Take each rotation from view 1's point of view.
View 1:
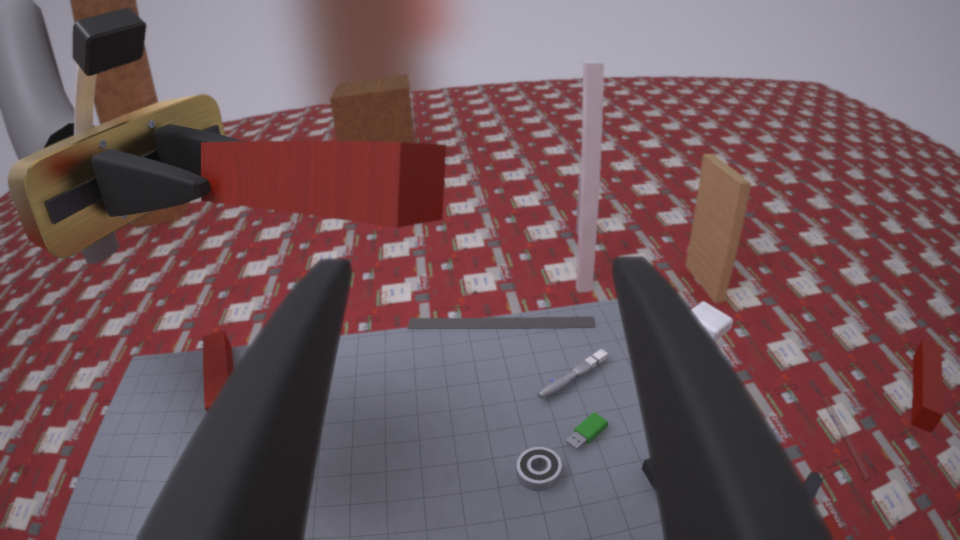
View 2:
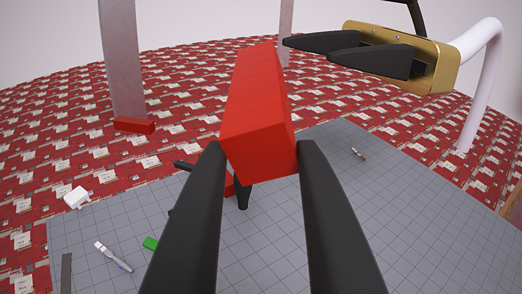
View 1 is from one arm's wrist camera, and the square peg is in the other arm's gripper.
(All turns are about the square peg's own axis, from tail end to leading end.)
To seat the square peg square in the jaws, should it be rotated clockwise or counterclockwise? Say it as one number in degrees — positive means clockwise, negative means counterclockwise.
-18
